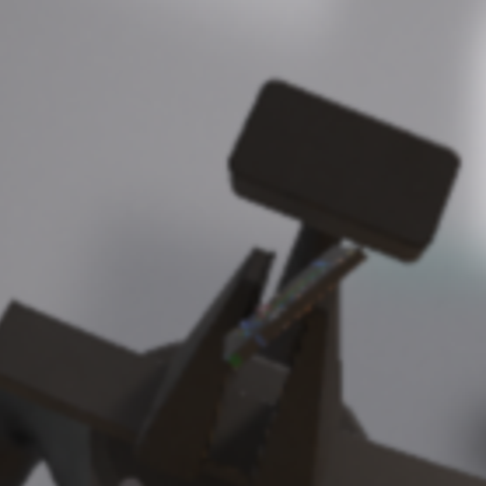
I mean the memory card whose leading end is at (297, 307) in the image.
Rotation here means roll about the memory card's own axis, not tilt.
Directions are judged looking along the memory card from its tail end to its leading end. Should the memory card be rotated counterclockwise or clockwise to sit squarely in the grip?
Clockwise

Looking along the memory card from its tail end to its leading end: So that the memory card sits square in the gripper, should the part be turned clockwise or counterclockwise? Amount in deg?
30° clockwise

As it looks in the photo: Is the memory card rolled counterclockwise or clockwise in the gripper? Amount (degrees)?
30° clockwise

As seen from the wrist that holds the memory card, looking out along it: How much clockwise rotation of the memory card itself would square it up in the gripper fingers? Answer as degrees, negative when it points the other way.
30
